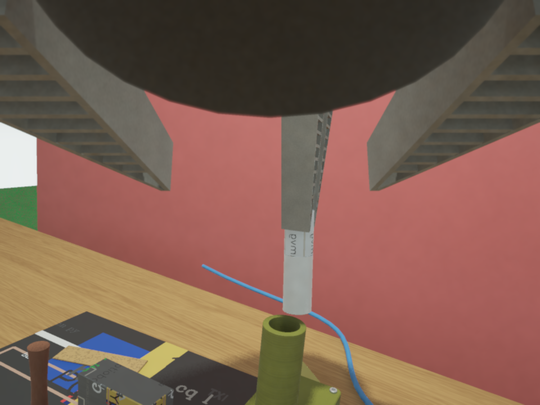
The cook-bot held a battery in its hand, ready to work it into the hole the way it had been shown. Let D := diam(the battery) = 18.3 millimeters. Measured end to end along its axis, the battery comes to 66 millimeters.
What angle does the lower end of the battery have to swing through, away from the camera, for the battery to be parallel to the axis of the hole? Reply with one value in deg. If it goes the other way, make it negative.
6
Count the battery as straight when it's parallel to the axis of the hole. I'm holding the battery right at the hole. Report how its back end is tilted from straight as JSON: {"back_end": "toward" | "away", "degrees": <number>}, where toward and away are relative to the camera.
{"back_end": "away", "degrees": 6}
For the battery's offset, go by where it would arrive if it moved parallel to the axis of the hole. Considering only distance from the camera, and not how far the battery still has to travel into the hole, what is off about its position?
It is too far from the camera
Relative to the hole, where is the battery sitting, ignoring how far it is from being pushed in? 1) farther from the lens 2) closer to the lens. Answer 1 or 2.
1
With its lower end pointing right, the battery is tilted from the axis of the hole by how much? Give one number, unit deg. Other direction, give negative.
5
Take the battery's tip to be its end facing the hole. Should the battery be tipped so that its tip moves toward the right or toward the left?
Its tip should move toward the left.
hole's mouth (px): (284, 324)
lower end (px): (296, 310)
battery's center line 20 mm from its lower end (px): (297, 279)
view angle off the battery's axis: 71°
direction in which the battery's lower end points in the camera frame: [-0.02, 1.00, 0.08]
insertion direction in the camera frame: [-0.09, 0.98, 0.19]
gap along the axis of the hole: 4 mm
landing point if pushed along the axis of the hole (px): (296, 316)
